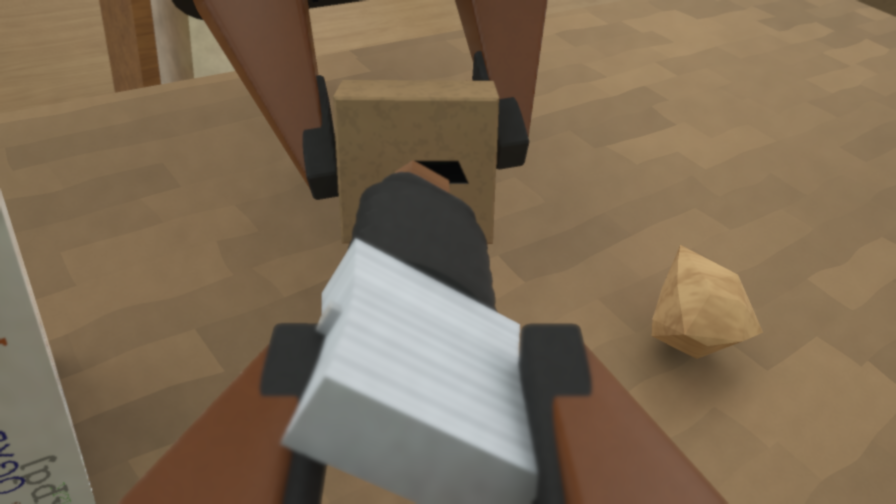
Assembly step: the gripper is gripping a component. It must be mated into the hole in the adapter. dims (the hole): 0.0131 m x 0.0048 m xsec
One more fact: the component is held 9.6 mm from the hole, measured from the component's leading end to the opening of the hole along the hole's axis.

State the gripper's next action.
Roll the component 30.8° anticlockwise, as seen from its back end. Shift the component 2.1 mm to the right and 2.2 mm away from the viewer. Then guide it straight in.
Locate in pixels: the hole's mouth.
[436, 172]
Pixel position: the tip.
[425, 177]
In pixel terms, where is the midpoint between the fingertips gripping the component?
[427, 354]
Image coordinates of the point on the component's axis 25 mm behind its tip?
[424, 233]
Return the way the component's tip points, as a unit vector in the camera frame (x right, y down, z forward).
[-0.02, -0.45, 0.89]
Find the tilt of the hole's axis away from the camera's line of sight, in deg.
18.9
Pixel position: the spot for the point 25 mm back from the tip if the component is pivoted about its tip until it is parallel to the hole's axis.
[423, 229]
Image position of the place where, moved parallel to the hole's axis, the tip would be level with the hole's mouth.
[426, 161]
